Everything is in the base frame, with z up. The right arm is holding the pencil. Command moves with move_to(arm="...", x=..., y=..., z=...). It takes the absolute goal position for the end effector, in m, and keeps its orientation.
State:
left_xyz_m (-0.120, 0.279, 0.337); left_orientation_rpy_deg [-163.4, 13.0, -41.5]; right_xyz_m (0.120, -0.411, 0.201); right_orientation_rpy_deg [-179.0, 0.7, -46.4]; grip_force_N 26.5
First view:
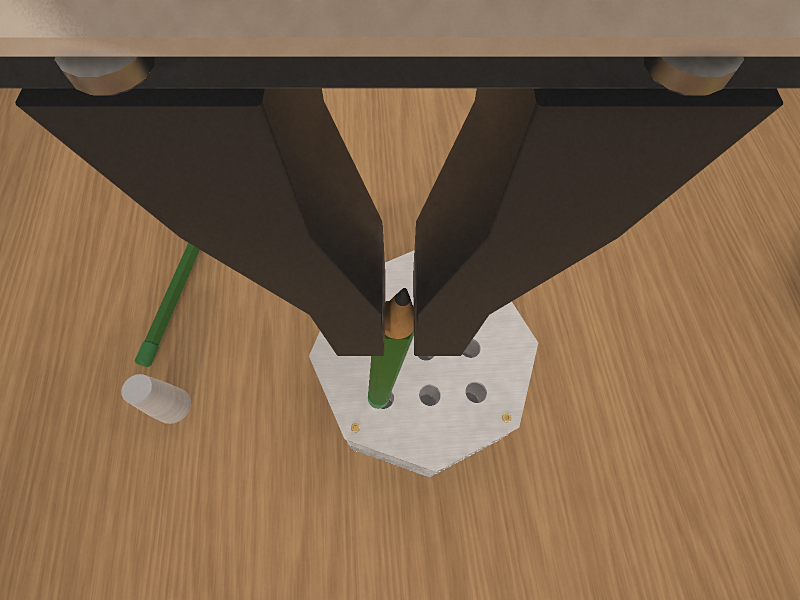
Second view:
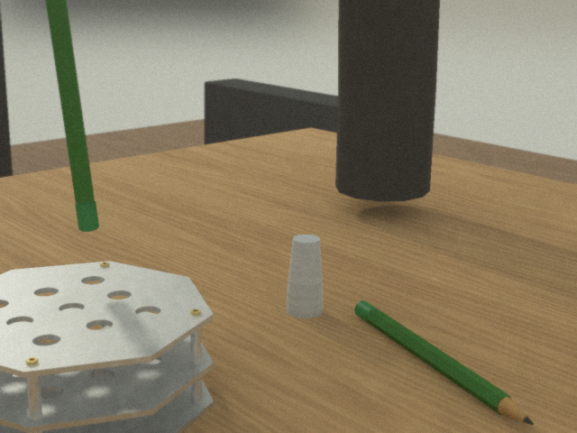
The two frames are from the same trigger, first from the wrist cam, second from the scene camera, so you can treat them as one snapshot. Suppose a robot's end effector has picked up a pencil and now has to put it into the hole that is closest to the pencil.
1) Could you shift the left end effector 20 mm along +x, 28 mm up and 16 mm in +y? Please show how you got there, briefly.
Now at (-0.120, 0.279, 0.337)
Move by (0.020, 0.016, 0.028)
x: -0.120 + 0.020 = -0.100
y: 0.279 + 0.016 = 0.295
z: 0.337 + 0.028 = 0.365
Final answer: move_to(arm="left", x=-0.100, y=0.295, z=0.365)
